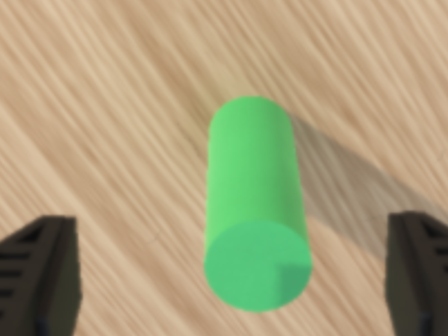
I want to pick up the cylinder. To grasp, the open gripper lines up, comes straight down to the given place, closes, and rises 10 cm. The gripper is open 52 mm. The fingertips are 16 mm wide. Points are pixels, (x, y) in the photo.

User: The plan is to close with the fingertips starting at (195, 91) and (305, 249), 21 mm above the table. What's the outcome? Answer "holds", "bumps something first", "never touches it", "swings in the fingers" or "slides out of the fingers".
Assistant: holds
